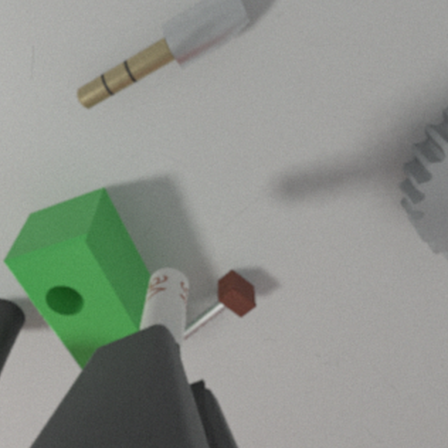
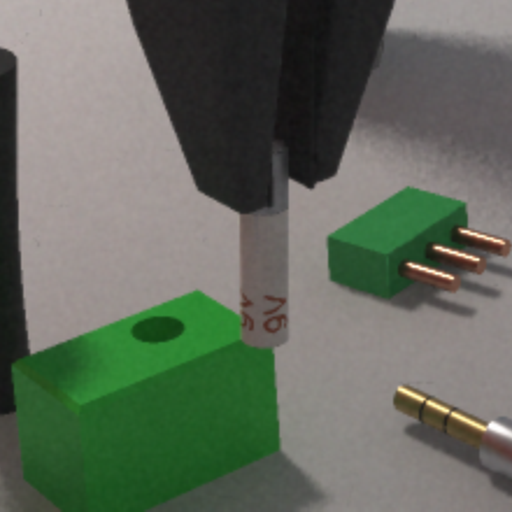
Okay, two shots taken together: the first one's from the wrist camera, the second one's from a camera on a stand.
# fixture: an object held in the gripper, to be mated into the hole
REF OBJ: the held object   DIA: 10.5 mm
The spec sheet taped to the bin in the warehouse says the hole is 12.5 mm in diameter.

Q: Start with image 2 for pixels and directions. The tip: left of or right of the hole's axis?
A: Right

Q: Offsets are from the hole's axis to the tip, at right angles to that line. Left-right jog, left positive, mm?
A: 23.5 mm

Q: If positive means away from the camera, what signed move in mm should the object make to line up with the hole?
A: +29.9 mm

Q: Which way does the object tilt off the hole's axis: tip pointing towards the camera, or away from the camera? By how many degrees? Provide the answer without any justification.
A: Towards, 2°

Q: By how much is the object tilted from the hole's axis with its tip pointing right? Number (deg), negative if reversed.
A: -3

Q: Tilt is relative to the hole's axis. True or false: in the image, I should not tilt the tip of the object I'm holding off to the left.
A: True
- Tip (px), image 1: (169, 283)
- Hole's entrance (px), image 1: (64, 301)
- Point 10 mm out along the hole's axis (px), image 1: (57, 322)
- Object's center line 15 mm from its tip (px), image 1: (164, 317)
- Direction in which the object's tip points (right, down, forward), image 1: [0.10, -0.55, 0.83]
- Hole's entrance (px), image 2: (157, 329)
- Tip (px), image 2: (265, 338)
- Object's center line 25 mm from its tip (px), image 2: (263, 229)
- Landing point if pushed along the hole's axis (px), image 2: (268, 387)
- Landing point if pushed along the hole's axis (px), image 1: (171, 258)

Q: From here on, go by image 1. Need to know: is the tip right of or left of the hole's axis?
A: Right

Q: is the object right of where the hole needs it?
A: yes
